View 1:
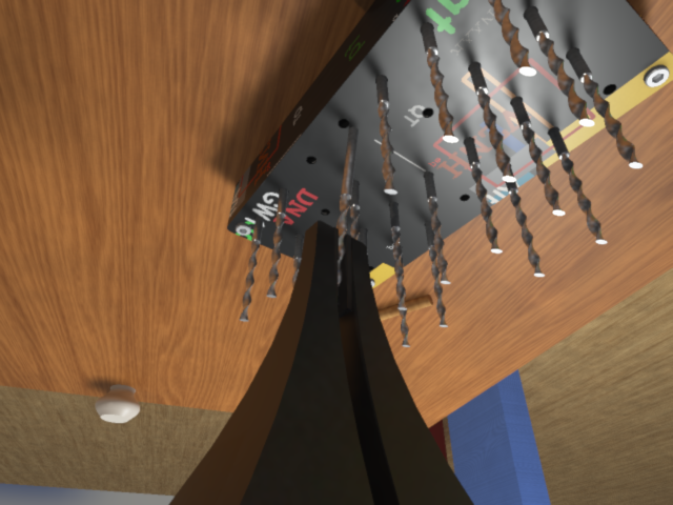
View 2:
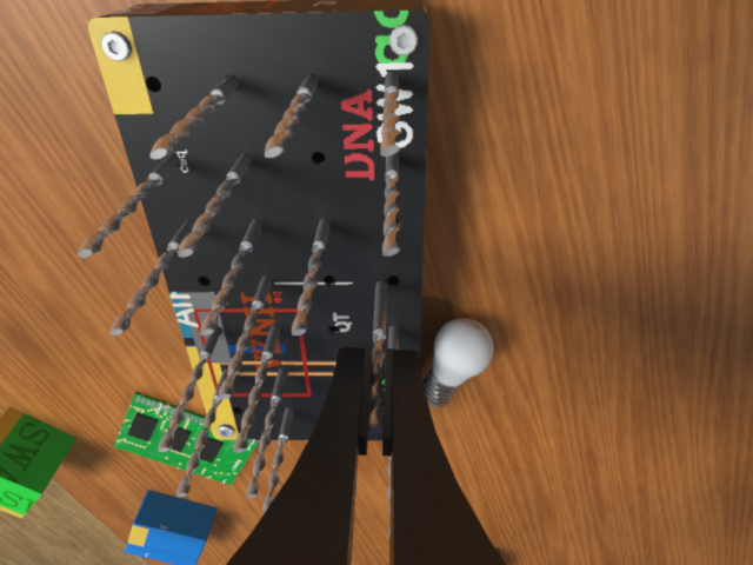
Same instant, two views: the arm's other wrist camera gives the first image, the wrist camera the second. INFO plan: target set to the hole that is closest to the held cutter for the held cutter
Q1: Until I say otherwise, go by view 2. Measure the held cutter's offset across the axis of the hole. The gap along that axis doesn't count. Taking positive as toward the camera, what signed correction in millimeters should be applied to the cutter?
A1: +0.8 mm
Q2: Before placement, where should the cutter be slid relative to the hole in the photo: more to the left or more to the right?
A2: It should be slid more to the right.
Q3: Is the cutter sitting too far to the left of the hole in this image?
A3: Yes
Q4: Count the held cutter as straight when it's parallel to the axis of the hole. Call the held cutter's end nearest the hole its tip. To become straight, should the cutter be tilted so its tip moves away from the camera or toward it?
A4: It should be tilted so its tip moves toward the camera.
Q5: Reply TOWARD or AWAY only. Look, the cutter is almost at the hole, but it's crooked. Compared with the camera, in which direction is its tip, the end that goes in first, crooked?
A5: AWAY
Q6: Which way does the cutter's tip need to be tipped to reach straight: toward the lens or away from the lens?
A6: Toward the lens, by 8°.
